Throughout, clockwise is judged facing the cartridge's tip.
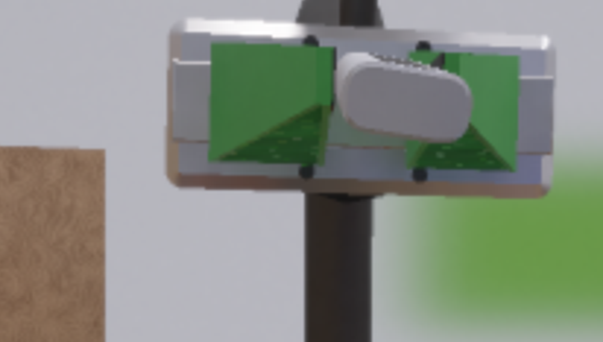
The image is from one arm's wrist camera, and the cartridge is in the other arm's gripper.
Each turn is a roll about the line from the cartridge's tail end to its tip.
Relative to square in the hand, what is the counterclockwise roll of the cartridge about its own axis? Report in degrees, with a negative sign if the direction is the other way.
-7
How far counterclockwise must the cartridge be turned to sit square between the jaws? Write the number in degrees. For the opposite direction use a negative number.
7
